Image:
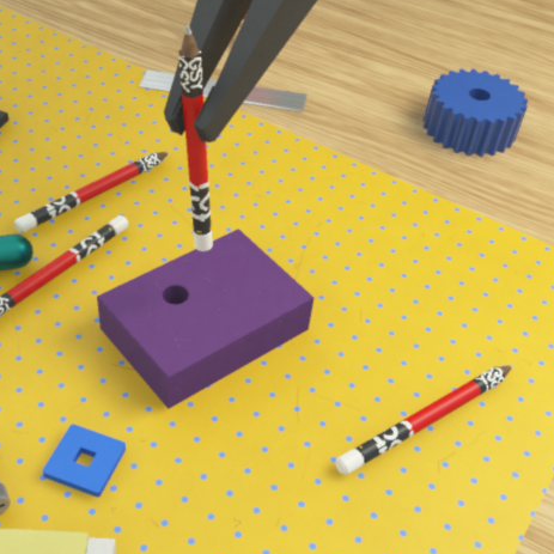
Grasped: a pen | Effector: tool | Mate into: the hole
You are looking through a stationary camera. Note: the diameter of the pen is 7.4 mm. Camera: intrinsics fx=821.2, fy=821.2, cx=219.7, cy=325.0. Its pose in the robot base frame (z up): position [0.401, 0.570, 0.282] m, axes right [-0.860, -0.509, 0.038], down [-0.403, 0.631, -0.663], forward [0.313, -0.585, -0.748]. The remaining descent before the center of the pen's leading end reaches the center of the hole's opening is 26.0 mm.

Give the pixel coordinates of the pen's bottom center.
[203, 246]
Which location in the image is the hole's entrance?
[175, 294]
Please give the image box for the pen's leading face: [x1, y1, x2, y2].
[197, 242, 210, 251]
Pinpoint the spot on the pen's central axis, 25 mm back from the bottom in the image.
[200, 200]
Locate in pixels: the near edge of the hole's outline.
[175, 303]
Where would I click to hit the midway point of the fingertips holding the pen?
[187, 130]
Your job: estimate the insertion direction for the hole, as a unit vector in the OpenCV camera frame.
[-0.04, 0.66, 0.75]
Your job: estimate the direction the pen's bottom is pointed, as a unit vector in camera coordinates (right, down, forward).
[0.04, 0.66, 0.75]
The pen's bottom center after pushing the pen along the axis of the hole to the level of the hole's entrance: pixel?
[202, 290]
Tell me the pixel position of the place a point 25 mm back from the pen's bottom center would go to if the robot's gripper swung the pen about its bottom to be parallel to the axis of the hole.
[205, 200]
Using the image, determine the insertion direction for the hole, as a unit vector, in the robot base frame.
[0.00, 0.00, -1.00]
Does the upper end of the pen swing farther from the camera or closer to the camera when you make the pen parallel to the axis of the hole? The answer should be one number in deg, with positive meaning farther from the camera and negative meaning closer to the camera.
+1
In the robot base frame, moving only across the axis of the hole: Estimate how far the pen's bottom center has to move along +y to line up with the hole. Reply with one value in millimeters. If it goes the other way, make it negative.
+8.4
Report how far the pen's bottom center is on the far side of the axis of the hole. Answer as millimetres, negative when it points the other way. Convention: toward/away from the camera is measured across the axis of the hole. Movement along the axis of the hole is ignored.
+2.6
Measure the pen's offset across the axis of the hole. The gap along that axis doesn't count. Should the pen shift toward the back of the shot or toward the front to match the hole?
Toward the front
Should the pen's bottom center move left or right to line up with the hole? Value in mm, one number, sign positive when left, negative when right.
+11.7
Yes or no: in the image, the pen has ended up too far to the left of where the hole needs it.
No
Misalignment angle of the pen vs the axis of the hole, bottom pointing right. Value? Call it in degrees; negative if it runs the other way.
+4
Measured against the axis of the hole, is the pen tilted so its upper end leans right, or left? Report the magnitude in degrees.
4° left
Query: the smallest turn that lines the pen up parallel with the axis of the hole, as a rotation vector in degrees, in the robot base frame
[3, -3, 0]
